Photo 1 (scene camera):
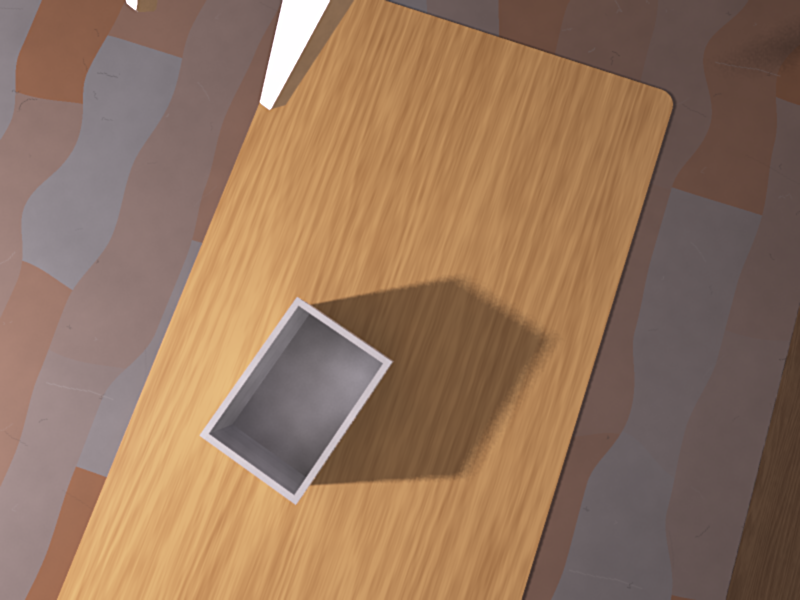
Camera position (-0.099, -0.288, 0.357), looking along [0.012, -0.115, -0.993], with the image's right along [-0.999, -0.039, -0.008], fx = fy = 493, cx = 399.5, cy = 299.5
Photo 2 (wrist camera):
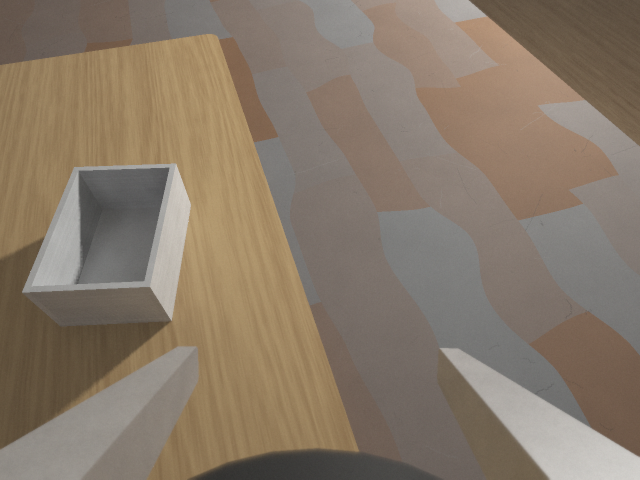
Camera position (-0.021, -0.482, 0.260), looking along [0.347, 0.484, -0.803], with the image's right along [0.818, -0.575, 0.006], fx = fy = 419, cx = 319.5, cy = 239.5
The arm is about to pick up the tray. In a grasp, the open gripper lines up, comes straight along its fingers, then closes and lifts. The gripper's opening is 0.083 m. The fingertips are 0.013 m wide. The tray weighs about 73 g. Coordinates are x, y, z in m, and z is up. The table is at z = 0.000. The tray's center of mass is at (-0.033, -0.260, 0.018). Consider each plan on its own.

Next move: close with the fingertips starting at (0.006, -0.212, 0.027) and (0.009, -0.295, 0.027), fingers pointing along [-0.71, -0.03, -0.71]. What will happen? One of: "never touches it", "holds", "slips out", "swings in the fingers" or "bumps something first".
slips out

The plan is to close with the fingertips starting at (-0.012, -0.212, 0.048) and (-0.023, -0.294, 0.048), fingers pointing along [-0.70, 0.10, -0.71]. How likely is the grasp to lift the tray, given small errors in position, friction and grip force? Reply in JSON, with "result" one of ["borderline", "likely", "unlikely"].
{"result": "unlikely"}

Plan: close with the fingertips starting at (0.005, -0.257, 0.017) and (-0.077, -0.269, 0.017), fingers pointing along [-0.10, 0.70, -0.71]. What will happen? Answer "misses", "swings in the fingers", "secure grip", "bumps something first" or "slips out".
bumps something first

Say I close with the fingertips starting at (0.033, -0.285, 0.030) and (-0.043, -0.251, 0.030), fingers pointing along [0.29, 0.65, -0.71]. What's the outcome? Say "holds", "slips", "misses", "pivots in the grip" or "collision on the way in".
holds

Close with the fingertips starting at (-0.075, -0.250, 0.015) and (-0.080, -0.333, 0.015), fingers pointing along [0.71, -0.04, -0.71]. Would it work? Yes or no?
No

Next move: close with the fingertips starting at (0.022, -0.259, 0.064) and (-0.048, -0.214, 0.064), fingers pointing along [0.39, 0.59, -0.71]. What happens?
The fingers miss it, and close on air.

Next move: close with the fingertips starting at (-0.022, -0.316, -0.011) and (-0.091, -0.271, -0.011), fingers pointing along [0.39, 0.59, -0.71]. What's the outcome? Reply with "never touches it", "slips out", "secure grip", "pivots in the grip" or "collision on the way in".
collision on the way in

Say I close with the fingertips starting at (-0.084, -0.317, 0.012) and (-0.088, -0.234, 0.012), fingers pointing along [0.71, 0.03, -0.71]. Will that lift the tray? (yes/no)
no

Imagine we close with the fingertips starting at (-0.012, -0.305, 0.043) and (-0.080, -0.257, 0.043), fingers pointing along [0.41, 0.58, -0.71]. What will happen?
It's held firmly, and lifts cleanly.

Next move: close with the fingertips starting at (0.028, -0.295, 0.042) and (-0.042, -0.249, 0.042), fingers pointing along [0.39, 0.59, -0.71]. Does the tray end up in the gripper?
Yes.
